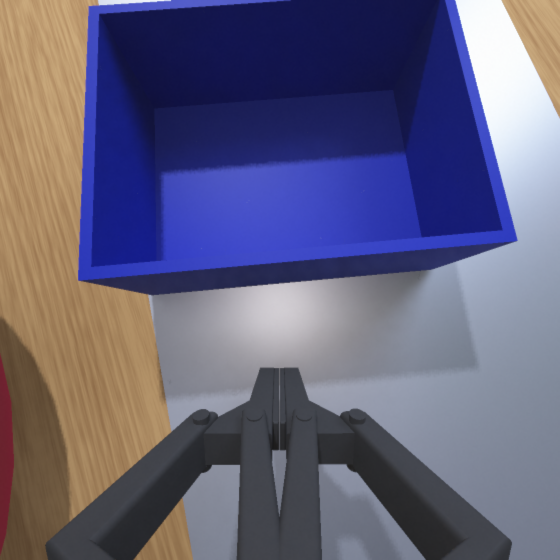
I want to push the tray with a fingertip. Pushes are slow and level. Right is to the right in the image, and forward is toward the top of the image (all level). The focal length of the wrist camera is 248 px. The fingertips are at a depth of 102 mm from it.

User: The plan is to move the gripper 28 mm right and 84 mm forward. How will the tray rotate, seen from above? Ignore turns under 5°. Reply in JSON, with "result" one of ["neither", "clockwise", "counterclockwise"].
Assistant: {"result": "counterclockwise"}

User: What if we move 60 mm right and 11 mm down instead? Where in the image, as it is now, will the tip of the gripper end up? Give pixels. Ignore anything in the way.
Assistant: (411, 372)

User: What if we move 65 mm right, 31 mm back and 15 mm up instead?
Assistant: (475, 489)
